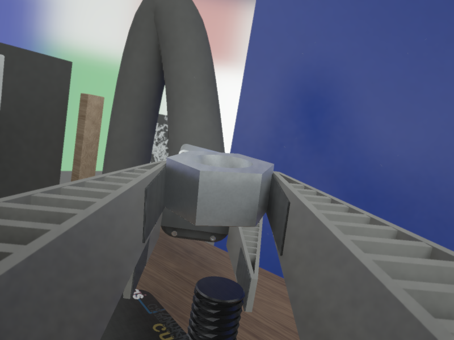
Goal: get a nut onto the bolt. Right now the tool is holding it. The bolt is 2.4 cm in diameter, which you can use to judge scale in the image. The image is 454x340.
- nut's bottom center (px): (217, 208)
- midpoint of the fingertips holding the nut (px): (218, 186)
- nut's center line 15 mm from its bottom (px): (220, 173)
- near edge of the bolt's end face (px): (218, 299)
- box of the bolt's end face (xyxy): [197, 276, 243, 300]
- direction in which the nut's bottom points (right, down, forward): [-0.10, 0.97, 0.22]
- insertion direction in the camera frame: [-0.17, 0.98, 0.13]
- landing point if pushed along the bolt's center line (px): (202, 295)
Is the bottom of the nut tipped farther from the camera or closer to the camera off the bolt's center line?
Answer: farther
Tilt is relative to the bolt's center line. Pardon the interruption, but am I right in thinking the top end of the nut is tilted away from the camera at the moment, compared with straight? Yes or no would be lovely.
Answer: No
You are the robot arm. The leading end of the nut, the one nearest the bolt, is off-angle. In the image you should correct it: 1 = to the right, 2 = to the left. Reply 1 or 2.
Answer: 2
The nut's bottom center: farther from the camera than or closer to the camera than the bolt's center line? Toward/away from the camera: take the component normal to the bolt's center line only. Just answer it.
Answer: closer
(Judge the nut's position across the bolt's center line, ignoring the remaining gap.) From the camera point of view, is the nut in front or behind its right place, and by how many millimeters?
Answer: In front, 10 mm
